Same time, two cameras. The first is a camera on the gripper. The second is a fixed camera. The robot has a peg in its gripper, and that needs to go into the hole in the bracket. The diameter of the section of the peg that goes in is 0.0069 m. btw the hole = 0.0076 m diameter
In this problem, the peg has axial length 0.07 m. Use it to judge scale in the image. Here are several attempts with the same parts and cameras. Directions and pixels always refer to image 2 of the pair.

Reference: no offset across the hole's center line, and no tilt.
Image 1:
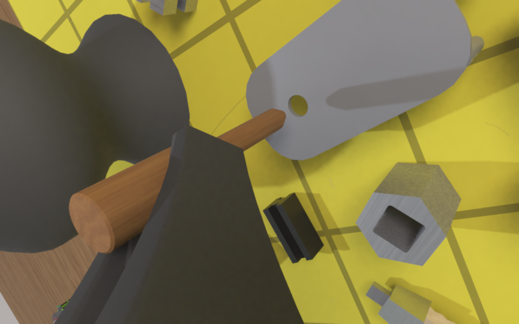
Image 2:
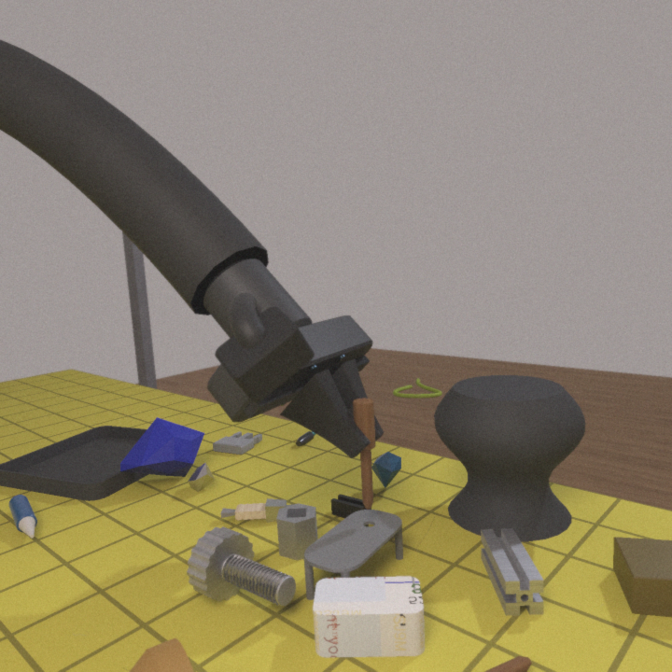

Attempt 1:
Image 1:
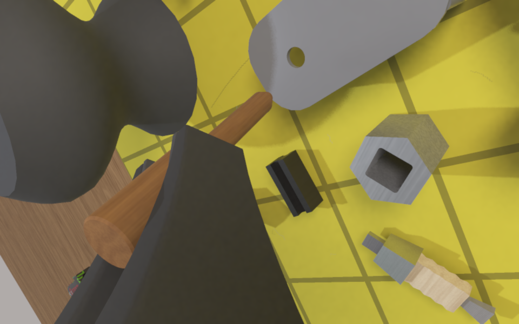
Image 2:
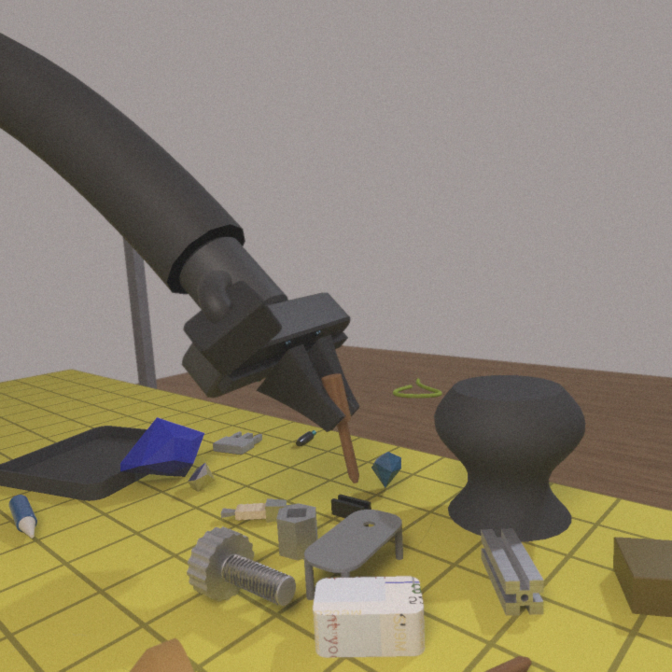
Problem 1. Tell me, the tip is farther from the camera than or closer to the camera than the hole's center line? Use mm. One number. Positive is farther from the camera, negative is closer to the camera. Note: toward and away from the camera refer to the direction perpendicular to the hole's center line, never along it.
4.1
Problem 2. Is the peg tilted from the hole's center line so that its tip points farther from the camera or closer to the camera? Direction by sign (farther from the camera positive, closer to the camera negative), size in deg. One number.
-3
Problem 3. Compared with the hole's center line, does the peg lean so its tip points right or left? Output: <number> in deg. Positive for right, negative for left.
10

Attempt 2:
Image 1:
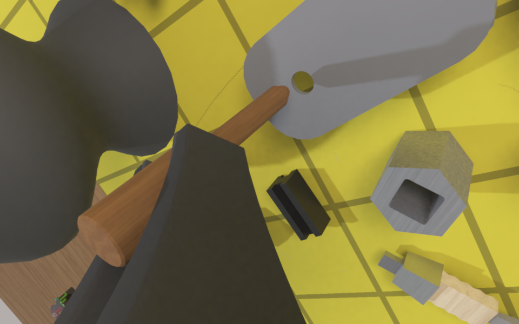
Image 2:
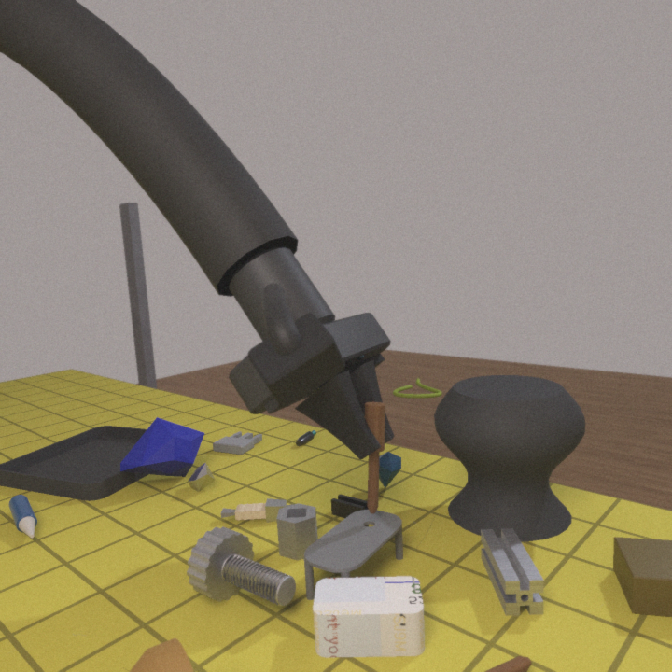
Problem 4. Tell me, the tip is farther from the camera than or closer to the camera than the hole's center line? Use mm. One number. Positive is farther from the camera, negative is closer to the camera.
1.3
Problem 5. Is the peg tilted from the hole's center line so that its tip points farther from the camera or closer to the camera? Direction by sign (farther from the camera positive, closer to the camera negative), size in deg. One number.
-6
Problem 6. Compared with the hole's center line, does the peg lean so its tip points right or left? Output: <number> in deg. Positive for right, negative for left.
-4

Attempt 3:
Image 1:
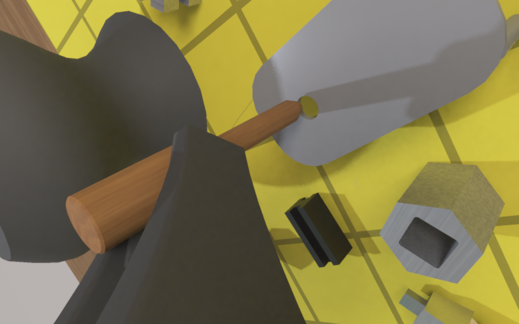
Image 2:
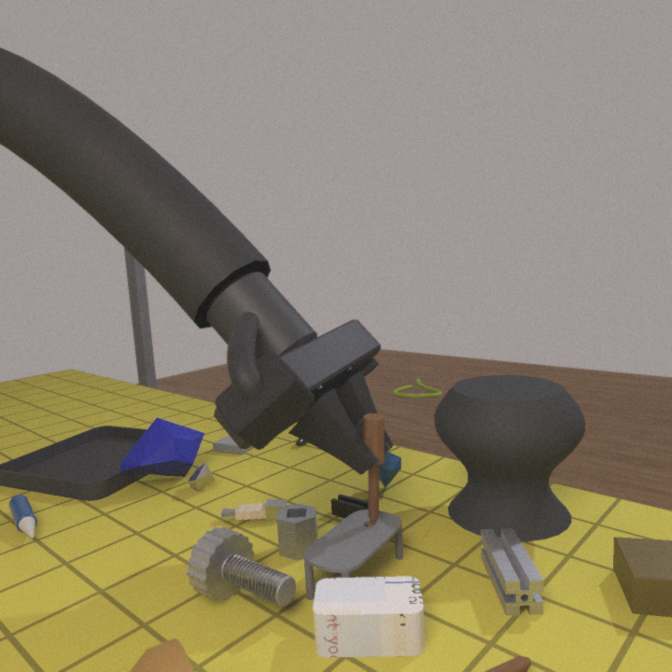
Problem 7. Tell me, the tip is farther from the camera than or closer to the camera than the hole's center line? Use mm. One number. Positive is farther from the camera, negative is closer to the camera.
0.9
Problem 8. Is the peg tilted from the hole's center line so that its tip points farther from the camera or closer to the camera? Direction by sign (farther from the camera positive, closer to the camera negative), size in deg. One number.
0
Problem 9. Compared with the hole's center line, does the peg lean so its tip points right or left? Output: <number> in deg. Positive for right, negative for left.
-3

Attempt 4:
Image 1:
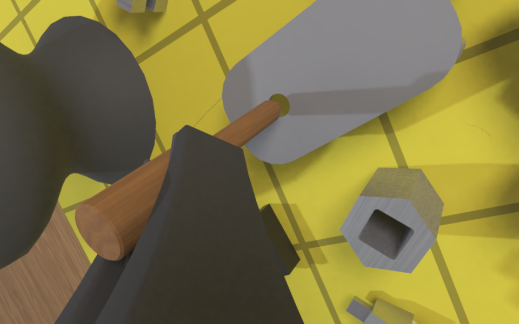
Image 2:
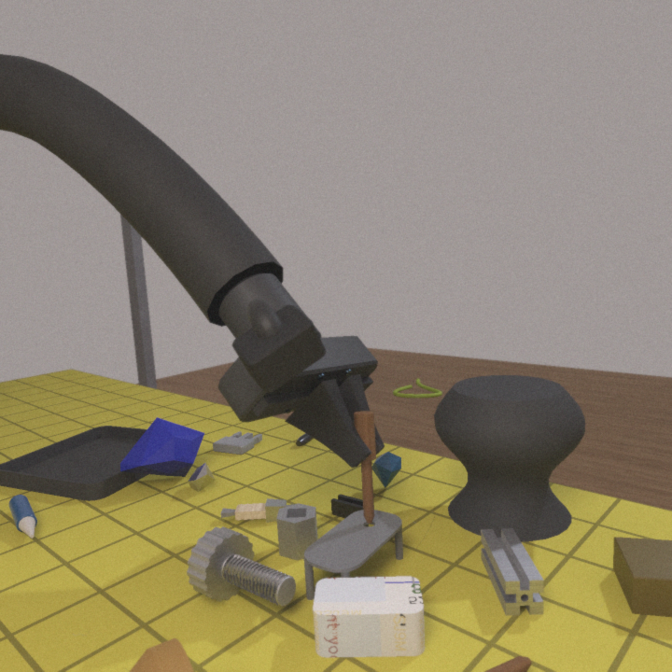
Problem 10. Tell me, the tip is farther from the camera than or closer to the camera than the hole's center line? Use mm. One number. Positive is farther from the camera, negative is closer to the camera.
0.2
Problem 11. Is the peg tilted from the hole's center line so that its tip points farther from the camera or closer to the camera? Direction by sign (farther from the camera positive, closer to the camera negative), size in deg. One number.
-9
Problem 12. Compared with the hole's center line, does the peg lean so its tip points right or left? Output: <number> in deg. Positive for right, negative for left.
0
